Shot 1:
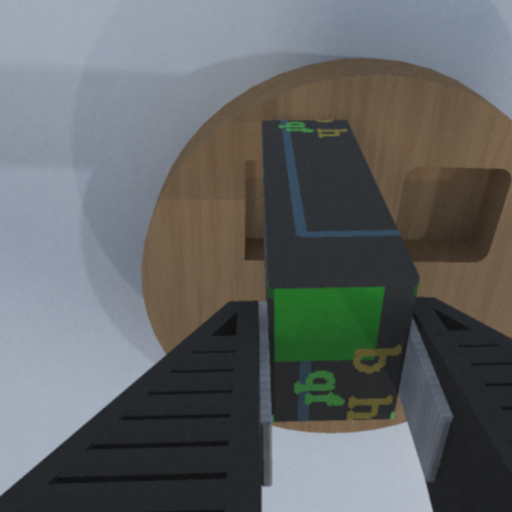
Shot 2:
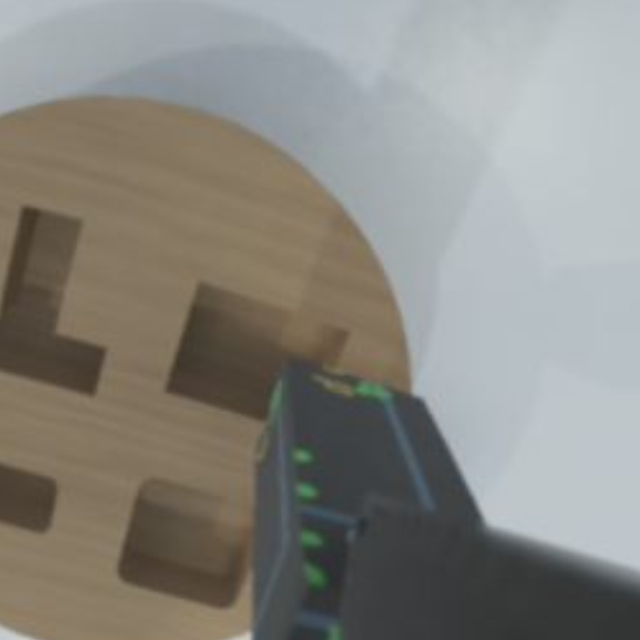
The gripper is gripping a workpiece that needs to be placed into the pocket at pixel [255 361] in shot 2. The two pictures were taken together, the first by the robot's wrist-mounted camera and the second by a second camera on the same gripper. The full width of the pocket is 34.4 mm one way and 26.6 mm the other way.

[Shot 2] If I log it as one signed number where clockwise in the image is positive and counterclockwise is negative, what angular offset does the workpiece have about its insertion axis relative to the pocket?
-2°
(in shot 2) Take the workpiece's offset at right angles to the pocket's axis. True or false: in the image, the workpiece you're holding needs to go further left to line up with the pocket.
True
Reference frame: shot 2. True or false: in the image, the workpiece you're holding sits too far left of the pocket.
False
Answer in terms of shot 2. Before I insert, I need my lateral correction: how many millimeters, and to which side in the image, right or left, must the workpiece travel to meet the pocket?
16 mm, left
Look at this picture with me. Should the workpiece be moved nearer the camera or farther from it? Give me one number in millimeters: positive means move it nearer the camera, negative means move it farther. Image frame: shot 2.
+10 mm
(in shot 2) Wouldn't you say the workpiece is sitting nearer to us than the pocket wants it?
No
